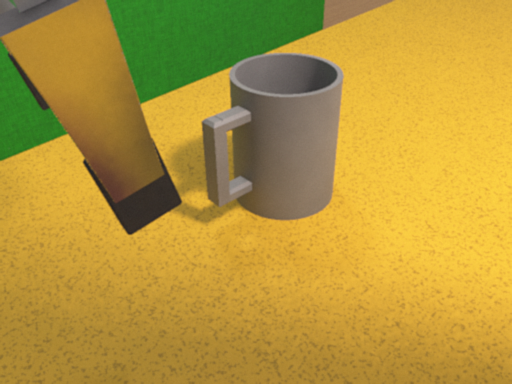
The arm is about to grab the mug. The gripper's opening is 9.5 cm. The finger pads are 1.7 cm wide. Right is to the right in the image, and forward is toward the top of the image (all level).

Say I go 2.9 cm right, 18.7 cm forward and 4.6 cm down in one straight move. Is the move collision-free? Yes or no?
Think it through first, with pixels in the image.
Path of the gripper's tip: (97, 144) to (212, 72)
Height above the table: 11.6 cm to 7.0 cm
After 14.8 cm, a finger hits the mug at (223, 119).
Answer: No
